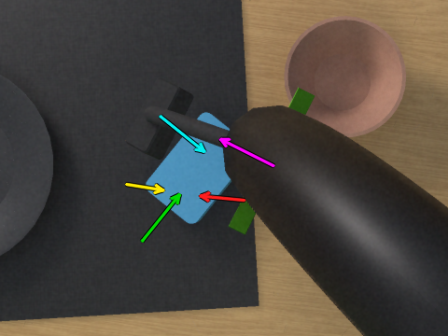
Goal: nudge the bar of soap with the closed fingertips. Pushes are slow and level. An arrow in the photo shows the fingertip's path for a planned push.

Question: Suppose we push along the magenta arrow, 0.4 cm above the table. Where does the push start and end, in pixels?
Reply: From (273, 165) to (220, 139)

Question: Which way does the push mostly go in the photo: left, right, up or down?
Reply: left

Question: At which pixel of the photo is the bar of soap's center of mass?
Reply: (200, 168)

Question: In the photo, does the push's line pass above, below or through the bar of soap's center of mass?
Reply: Above it

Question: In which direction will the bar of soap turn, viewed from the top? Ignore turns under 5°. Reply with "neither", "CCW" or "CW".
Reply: CCW
